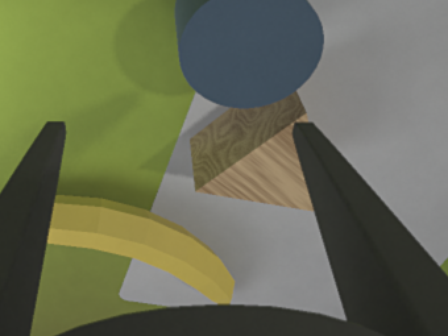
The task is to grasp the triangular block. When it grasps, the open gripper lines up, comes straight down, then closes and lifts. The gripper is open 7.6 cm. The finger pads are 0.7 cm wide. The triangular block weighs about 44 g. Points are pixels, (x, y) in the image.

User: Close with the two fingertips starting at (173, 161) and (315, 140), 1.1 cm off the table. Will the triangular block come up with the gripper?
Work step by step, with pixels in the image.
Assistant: Way in: clear.
The fingers overlap it by 2.7 cm from their tips.
Width at the pads: 5.8 cm
Once gripped, the pads press on it head-on.
Weight: about 44 g
Center of mass: (266, 147), 1.2 cm horizontally from the middle of where it's gripped
The pads can hold that.
Answer: Yes.
